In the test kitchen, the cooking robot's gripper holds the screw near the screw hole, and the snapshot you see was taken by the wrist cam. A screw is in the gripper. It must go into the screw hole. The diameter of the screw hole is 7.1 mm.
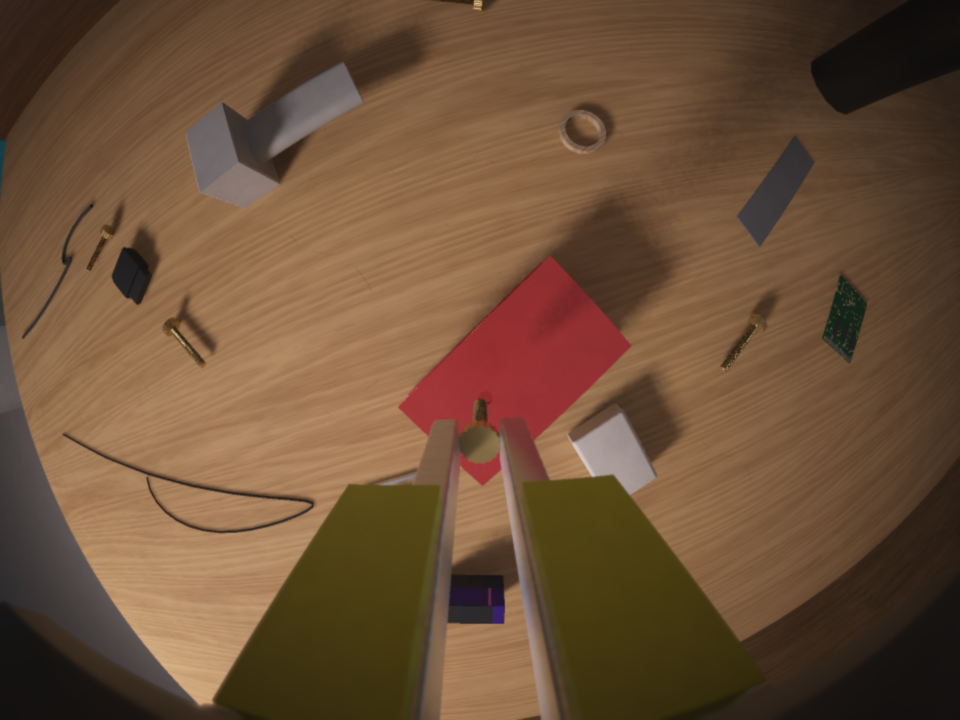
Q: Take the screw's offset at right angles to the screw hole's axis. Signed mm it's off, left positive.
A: 2.3 mm
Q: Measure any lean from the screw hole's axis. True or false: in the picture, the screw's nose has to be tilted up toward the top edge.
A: False
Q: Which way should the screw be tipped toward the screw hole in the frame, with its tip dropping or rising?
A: dropping
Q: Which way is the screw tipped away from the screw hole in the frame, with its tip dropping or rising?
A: rising
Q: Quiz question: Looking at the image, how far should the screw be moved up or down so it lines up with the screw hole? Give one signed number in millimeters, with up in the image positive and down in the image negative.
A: -2.5 mm
